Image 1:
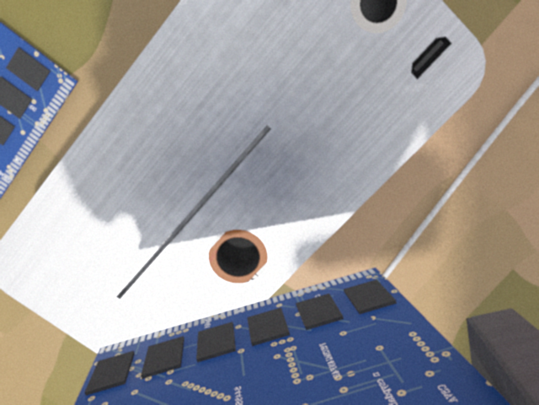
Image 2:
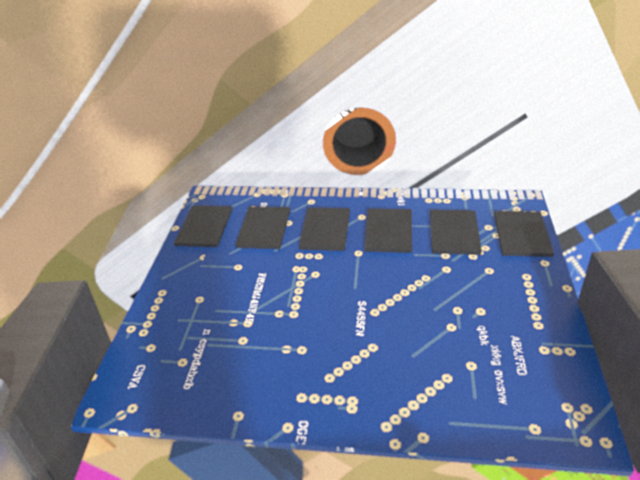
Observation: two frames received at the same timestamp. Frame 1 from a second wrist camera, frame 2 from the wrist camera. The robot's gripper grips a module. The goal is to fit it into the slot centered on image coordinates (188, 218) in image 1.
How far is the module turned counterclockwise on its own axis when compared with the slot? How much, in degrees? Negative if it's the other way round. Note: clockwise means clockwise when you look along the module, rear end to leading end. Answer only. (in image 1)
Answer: -34

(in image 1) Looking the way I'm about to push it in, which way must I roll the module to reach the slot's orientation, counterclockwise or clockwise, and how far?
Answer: Counterclockwise, 34°.

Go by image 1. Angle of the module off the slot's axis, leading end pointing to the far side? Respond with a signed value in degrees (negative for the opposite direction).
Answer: 8

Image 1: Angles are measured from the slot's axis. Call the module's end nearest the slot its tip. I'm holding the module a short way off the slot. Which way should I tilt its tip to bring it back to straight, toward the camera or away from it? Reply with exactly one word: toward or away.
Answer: toward

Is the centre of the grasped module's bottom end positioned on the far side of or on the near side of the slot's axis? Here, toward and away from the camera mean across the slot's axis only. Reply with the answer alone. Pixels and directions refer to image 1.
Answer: far side

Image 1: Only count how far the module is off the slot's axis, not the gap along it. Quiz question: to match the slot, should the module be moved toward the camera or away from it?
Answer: Toward it
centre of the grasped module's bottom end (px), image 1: (240, 308)
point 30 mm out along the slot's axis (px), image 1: (172, 255)
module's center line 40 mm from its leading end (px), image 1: (252, 391)
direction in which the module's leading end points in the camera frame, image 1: [-0.12, -0.23, 0.97]
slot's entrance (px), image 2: (401, 195)
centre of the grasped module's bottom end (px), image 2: (359, 189)
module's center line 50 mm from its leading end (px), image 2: (342, 352)
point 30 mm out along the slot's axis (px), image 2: (416, 251)
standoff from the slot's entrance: 31.5 mm
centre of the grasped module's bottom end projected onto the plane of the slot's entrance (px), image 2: (352, 135)
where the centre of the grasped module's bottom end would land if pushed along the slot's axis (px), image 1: (245, 261)

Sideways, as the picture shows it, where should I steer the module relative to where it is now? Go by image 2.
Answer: Further right

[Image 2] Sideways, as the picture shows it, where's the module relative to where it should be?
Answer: Too far left
